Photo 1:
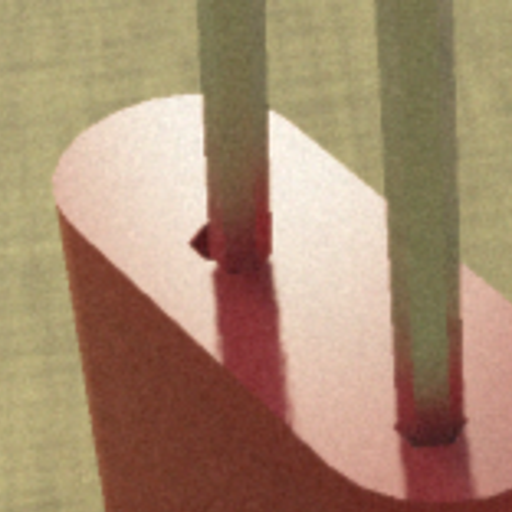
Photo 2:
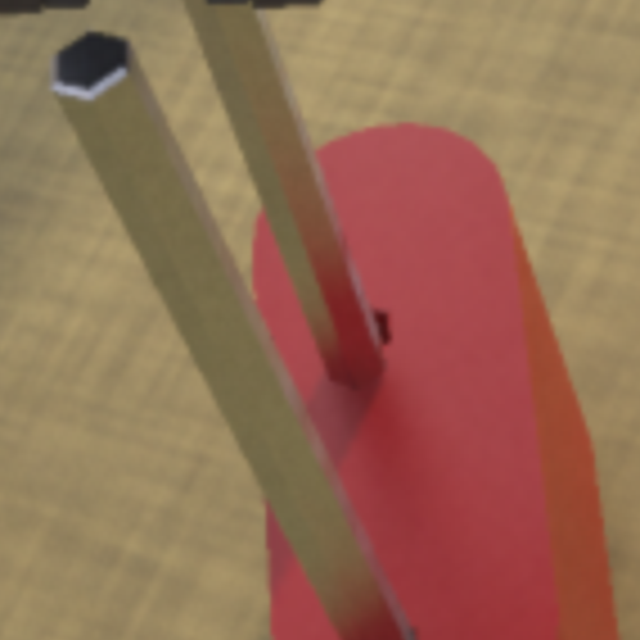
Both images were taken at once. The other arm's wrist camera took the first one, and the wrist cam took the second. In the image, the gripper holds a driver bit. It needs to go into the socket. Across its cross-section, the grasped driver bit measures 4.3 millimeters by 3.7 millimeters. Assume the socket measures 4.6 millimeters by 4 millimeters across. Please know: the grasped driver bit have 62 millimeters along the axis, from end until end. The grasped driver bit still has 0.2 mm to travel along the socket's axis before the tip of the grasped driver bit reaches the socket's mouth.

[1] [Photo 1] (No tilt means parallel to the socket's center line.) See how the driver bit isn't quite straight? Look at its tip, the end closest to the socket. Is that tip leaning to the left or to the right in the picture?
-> Left

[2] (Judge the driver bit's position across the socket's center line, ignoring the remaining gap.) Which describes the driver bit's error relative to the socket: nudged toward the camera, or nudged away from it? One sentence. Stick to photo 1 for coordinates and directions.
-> It's nudged toward the camera.
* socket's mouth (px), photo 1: x=222, y=240
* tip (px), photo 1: x=241, y=258
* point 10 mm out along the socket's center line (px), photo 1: x=209, y=119
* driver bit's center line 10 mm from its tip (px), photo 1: x=236, y=135
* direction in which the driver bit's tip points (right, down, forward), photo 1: [0.09, 0.64, 0.76]
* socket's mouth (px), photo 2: x=359, y=332
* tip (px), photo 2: x=357, y=365
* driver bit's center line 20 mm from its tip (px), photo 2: x=290, y=183
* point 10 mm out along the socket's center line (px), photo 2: x=320, y=244
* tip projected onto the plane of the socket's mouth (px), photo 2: x=358, y=367
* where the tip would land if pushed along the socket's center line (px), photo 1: x=241, y=261

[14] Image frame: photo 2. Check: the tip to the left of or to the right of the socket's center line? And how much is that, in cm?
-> left, 0.1 cm

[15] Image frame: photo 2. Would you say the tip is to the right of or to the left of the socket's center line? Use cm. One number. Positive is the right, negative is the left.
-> -0.1

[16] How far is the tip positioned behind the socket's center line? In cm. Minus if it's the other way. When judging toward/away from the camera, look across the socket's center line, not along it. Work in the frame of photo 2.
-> -0.3

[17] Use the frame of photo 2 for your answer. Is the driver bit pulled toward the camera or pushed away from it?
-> pulled
